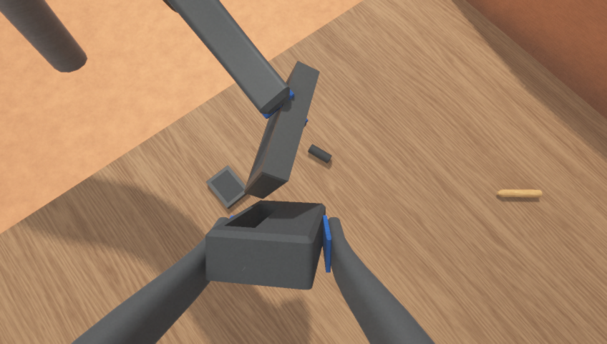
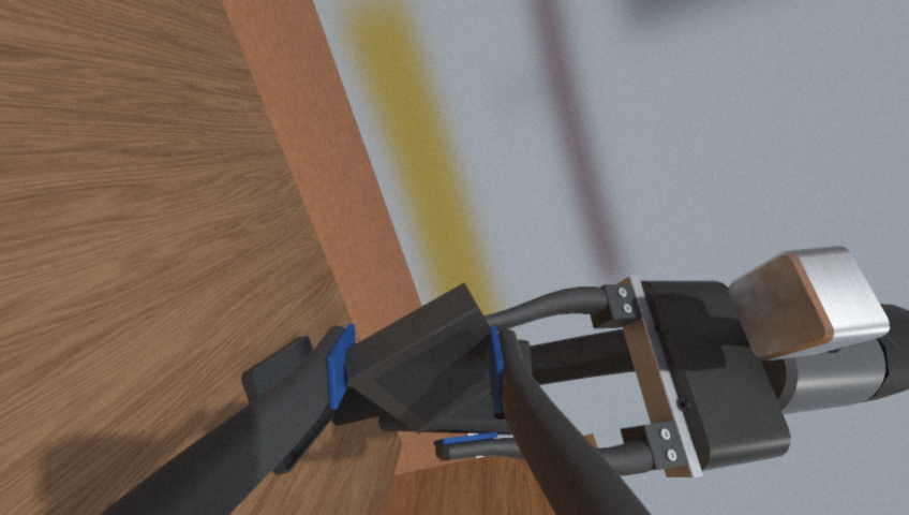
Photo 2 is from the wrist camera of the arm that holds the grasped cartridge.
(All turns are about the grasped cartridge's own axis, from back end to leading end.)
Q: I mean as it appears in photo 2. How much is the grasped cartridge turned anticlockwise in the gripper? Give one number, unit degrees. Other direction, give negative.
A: +25
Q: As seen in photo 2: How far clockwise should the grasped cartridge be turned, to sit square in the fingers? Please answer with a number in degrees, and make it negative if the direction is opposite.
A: +25
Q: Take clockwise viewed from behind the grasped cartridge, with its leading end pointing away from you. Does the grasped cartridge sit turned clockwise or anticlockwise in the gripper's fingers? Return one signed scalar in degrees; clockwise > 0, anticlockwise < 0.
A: -25
